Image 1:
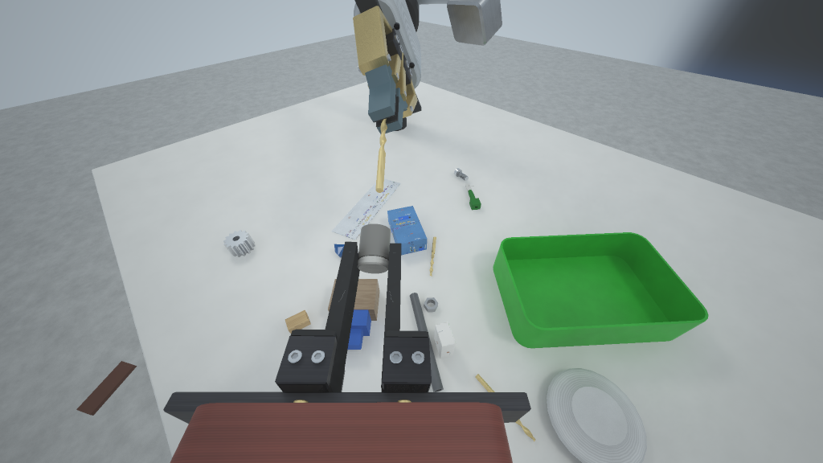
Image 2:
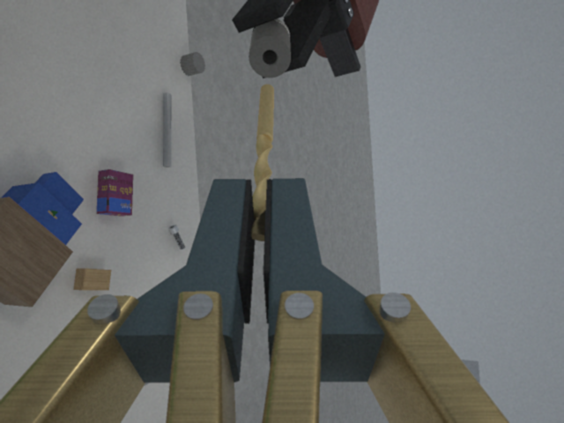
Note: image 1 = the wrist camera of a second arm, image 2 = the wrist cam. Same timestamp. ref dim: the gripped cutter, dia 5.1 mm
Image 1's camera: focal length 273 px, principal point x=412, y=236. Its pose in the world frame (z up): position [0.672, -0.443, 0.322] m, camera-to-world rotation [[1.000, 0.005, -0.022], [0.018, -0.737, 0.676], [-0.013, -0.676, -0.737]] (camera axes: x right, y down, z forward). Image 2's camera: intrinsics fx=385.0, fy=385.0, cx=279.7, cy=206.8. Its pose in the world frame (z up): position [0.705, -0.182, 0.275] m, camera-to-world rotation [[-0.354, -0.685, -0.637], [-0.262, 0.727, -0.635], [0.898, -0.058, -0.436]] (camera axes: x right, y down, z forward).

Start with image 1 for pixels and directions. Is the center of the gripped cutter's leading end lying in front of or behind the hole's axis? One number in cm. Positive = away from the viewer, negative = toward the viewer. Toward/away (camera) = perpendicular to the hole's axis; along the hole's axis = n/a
+0.01
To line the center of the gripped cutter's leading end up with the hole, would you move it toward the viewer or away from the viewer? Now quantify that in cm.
toward, 0.01 cm
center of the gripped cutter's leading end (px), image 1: x=379, y=190
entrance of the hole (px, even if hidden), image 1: x=375, y=231
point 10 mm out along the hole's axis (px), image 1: x=377, y=216
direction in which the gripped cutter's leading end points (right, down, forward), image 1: [-0.01, 0.89, -0.45]
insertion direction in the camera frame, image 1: [0.00, 0.89, -0.45]
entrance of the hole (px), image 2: x=269, y=57
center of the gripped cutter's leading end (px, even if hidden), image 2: x=267, y=89
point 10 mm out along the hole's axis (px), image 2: x=269, y=67
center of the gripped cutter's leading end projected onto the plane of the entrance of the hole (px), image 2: x=269, y=57
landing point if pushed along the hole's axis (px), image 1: x=376, y=231
